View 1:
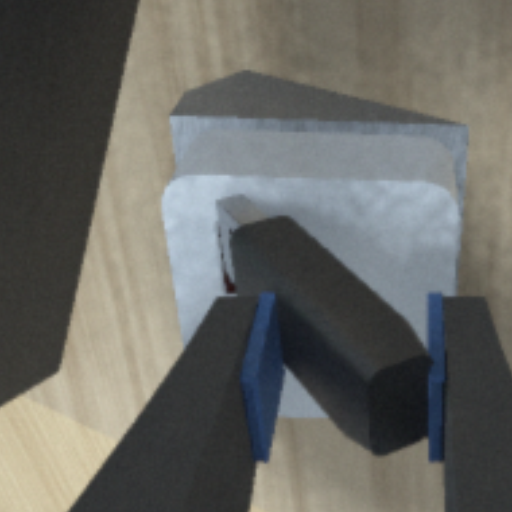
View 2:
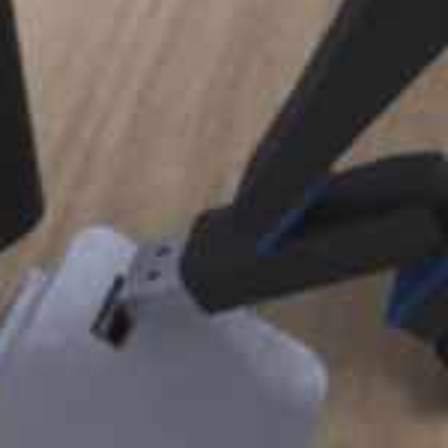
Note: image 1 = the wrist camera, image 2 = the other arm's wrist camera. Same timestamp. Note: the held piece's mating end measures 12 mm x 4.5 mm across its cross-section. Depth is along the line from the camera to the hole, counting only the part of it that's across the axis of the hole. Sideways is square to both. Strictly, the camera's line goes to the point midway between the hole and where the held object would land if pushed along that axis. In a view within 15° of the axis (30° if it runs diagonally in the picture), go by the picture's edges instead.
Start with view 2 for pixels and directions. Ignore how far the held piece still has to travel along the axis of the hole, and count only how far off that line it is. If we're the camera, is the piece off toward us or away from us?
away from us
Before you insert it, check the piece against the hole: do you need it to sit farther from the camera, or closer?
Closer
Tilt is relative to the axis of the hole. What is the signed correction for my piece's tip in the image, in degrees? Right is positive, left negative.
30°
